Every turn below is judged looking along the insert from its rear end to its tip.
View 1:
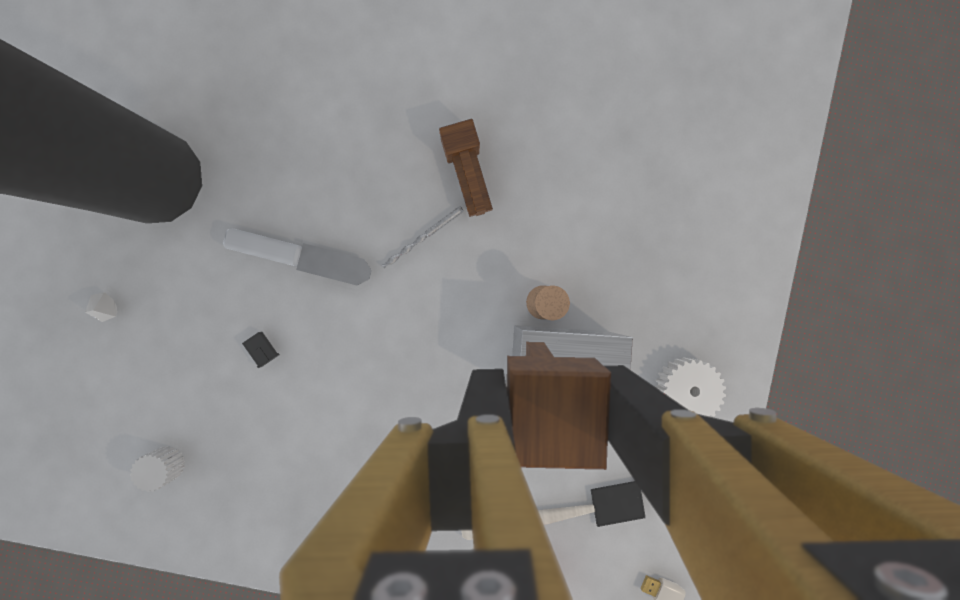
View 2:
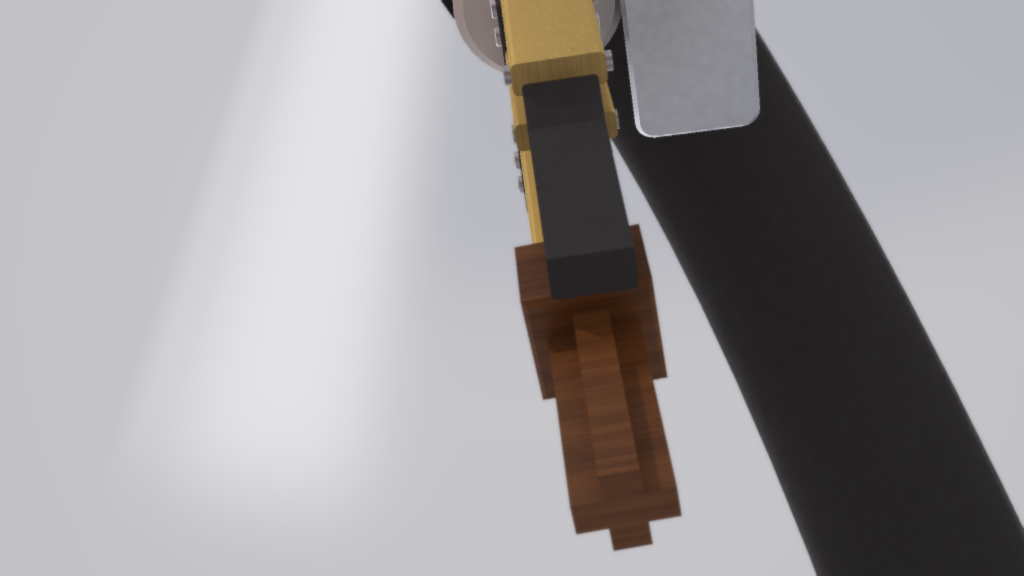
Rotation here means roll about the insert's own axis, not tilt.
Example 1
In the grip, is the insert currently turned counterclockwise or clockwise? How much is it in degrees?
clockwise, 3.0°
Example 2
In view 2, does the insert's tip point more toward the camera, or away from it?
toward
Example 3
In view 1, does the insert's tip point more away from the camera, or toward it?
away
